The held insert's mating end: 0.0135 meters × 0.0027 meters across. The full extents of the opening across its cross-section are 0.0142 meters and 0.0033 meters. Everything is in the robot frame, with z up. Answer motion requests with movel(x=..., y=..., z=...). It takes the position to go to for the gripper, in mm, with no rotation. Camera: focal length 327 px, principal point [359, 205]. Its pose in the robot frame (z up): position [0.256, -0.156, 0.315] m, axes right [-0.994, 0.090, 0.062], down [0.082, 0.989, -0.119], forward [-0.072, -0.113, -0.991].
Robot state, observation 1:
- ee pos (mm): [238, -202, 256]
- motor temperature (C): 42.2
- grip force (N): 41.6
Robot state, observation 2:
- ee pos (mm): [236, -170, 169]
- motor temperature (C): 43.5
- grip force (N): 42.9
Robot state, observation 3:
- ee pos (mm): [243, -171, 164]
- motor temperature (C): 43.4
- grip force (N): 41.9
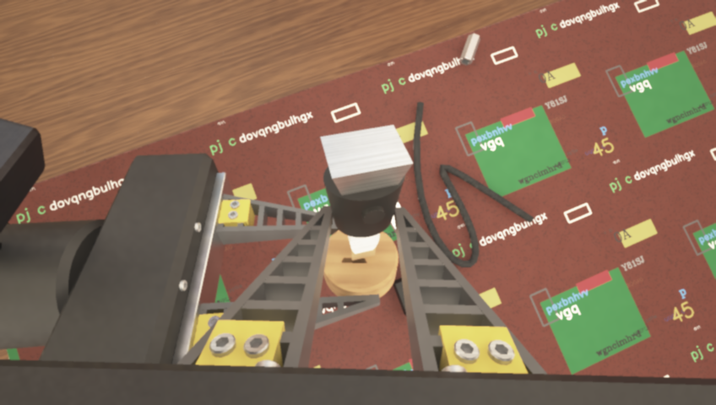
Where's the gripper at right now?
[243, -171, 164]
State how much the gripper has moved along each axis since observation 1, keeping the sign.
[5, 31, -92]
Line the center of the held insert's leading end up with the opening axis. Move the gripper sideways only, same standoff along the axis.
movel(x=248, y=-169, z=165)
